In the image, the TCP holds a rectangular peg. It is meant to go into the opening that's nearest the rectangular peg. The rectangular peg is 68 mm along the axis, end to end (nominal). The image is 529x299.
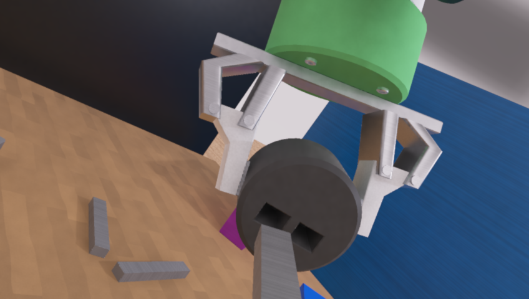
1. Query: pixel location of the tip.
(272, 238)

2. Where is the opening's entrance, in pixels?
(272, 218)

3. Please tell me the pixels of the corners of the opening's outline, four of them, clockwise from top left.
(266, 202), (290, 217), (278, 233), (254, 219)

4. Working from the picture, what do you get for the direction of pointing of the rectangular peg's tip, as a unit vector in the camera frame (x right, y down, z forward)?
[-0.01, -0.21, 0.98]

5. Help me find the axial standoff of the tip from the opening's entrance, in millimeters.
12.6

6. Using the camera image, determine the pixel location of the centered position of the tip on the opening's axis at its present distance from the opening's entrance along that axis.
(274, 233)

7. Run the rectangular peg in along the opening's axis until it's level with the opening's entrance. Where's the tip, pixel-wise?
(270, 222)

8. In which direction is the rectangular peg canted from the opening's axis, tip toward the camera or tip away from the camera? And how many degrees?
5 degrees away

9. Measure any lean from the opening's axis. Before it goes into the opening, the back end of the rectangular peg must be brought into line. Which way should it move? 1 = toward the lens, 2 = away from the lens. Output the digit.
2

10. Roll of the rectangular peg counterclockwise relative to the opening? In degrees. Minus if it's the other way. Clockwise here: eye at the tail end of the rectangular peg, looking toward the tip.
15

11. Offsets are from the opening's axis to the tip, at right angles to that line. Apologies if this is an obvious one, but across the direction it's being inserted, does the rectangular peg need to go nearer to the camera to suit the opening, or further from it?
nearer

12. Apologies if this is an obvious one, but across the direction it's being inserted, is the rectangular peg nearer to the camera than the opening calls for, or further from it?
further
